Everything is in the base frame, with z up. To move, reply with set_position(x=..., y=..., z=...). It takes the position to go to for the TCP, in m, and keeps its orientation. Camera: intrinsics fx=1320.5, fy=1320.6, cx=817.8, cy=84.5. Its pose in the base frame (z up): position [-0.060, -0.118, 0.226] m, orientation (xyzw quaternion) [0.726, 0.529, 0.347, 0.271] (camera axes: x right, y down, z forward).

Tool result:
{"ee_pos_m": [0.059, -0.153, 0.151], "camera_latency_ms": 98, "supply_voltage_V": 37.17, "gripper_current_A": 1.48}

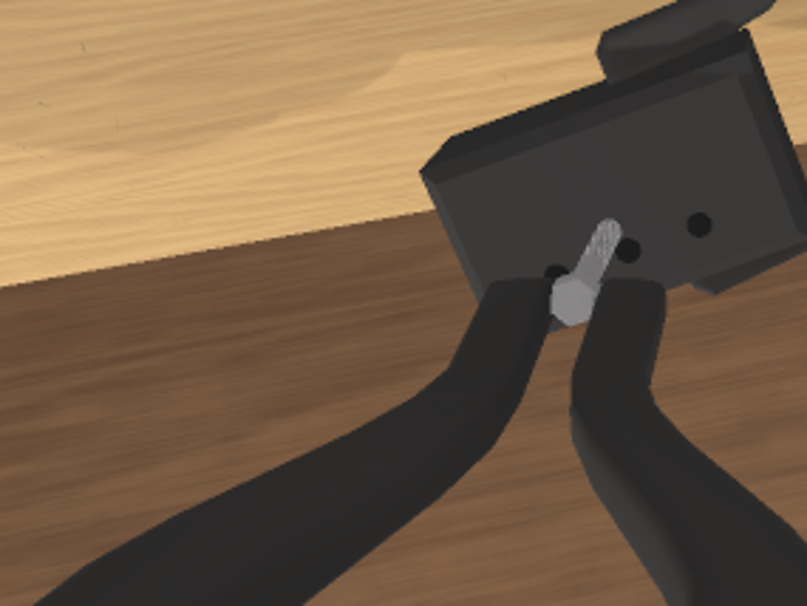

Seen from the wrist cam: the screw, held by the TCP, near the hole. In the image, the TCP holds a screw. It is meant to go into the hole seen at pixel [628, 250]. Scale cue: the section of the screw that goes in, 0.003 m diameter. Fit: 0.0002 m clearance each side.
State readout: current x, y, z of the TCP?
[0.059, -0.153, 0.151]

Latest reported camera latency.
98 ms
